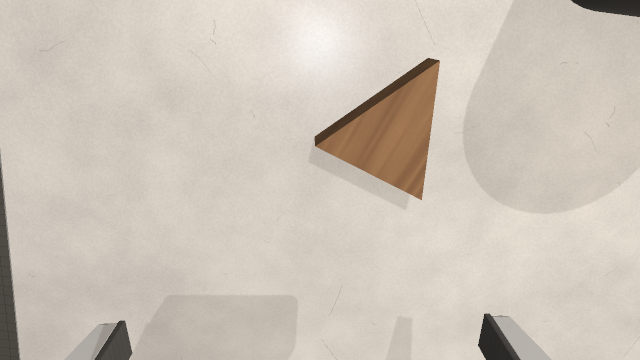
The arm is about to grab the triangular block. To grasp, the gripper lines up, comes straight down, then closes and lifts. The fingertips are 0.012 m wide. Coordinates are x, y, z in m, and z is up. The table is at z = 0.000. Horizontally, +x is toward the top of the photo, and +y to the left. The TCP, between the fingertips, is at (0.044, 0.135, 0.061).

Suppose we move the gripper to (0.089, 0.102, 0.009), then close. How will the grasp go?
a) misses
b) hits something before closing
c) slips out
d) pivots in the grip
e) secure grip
e
